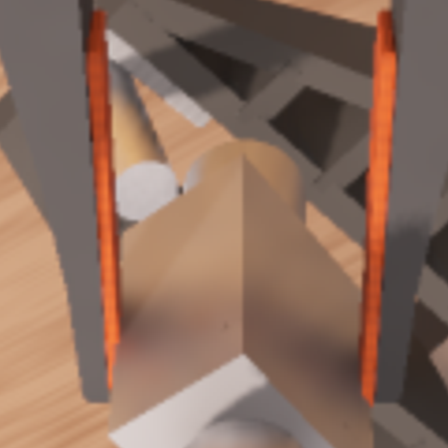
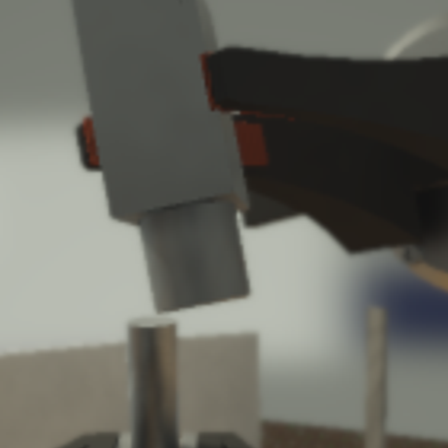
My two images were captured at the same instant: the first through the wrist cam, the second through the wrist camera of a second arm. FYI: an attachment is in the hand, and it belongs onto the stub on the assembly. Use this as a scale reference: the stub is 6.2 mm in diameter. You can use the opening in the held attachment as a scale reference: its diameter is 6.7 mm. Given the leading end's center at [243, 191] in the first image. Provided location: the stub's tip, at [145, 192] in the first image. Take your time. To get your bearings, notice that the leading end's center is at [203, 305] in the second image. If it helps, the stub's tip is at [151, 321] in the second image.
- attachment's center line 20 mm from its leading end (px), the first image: [244, 327]
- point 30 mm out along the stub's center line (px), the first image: [229, 397]
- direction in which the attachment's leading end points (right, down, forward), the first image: [0.00, -0.74, 0.67]
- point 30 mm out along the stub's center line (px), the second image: [148, 74]
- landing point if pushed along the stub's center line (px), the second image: [204, 330]
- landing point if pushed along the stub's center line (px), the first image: [235, 173]
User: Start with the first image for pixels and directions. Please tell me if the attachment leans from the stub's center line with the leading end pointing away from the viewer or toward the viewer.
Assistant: away
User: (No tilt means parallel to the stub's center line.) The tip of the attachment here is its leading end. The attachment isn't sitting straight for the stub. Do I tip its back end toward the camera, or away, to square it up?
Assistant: Away
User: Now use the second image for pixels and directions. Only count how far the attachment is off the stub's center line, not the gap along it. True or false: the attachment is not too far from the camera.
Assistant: True
